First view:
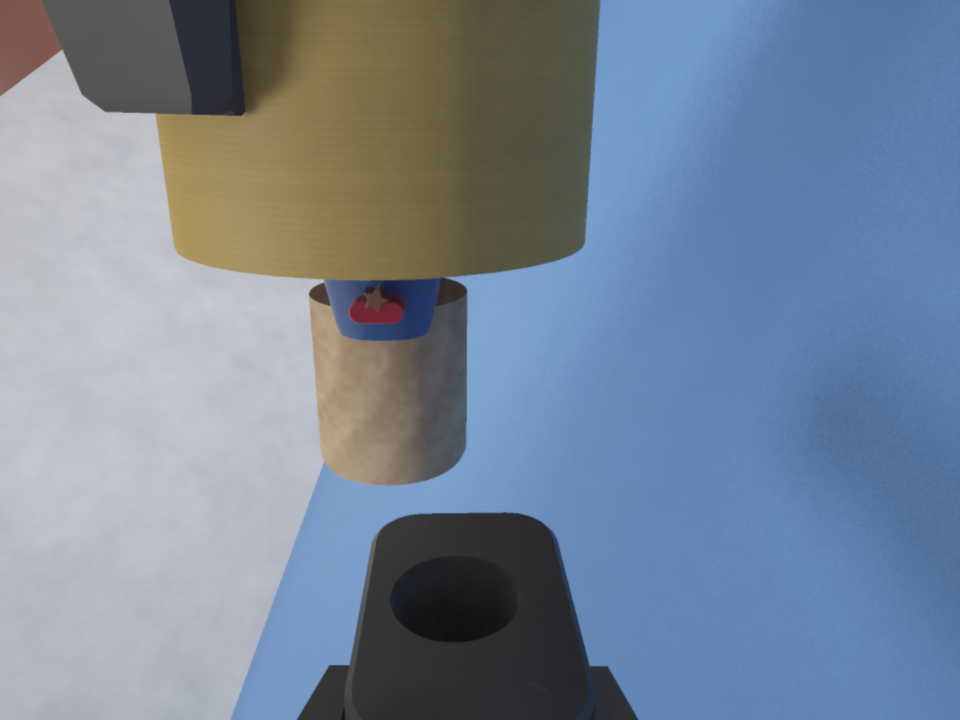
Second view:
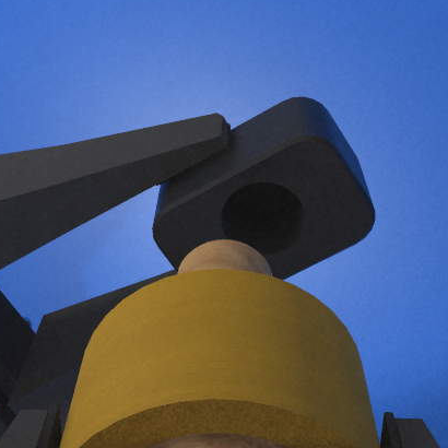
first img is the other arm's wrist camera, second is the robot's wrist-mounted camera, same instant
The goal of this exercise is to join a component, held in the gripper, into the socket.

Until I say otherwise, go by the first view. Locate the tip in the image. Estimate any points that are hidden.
(394, 450)
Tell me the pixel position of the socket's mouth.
(455, 595)
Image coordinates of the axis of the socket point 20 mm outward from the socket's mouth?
(455, 480)
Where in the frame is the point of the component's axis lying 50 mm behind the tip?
(380, 33)
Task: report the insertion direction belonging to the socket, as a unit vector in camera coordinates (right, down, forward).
[-0.01, 0.94, 0.34]
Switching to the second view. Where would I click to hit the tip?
(224, 277)
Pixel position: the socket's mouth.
(262, 219)
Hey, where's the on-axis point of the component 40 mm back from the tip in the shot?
(220, 446)
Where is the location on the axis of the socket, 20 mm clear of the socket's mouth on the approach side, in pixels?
(266, 272)
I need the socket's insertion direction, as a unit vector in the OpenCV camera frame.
[0.01, -0.35, 0.94]
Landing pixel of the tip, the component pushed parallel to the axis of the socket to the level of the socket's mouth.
(226, 204)
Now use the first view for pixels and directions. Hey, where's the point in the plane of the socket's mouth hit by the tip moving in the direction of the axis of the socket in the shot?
(400, 619)
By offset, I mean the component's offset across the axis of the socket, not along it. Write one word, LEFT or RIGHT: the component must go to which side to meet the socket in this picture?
RIGHT
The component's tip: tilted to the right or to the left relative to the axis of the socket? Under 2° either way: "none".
none
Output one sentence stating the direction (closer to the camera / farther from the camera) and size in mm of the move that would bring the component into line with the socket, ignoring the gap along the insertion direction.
Move it 4.9 mm farther from the camera.
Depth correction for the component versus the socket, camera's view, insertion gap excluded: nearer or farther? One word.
farther
